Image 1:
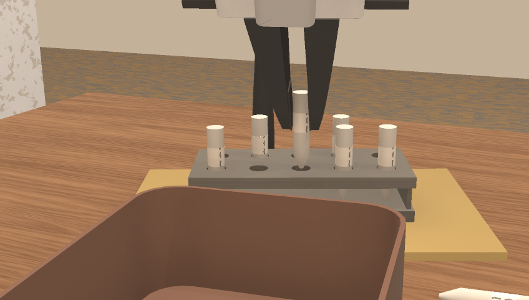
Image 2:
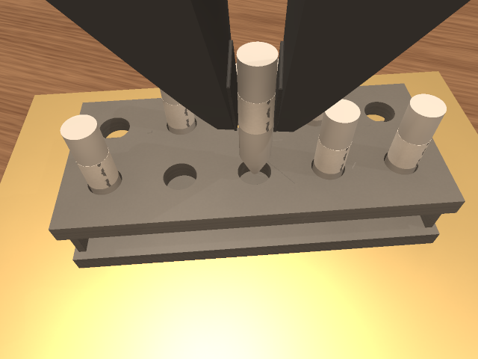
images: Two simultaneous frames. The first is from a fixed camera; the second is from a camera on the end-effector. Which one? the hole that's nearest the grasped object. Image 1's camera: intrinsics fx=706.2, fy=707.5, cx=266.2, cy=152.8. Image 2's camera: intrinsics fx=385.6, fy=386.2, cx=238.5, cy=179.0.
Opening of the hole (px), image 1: (301, 168)
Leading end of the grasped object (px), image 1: (301, 167)
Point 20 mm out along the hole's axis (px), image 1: (301, 140)
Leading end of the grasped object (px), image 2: (254, 171)
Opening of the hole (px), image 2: (254, 171)
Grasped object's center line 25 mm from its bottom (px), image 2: (255, 126)
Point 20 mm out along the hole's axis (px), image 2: (255, 136)
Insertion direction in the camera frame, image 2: [0.02, 0.61, 0.79]
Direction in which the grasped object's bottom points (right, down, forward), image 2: [0.02, 0.61, 0.79]
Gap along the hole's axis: 0.2 mm
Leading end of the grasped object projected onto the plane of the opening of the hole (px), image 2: (254, 171)
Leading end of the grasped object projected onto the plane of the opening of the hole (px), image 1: (301, 168)
